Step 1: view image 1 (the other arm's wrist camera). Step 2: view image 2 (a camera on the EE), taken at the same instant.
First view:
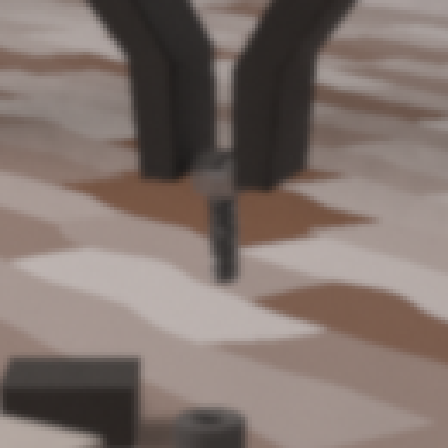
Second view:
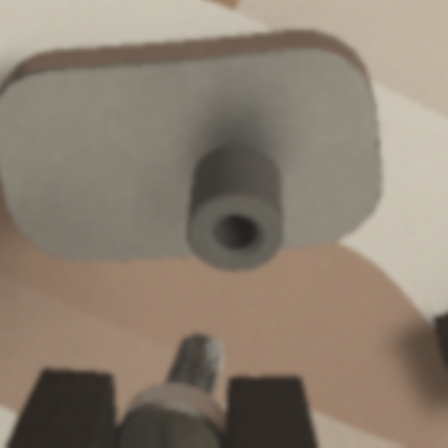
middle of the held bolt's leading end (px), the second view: (201, 352)
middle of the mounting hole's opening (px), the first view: (210, 416)
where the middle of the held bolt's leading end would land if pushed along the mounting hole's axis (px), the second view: (210, 226)
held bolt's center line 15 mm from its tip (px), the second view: (180, 416)
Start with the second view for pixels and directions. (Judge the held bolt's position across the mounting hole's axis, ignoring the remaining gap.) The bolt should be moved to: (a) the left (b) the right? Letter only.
b
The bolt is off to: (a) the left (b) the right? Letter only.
a
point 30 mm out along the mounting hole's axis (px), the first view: (212, 241)
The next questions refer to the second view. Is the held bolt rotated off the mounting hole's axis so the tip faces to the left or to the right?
right
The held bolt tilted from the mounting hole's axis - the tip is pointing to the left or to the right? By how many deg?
5° right
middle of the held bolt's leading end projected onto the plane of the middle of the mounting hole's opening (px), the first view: (223, 421)
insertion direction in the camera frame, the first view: [-0.03, 0.98, 0.20]
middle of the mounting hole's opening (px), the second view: (235, 236)
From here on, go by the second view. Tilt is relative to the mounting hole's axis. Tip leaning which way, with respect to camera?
Away from the camera.
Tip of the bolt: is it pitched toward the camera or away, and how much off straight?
Away, 16°
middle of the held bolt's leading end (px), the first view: (225, 277)
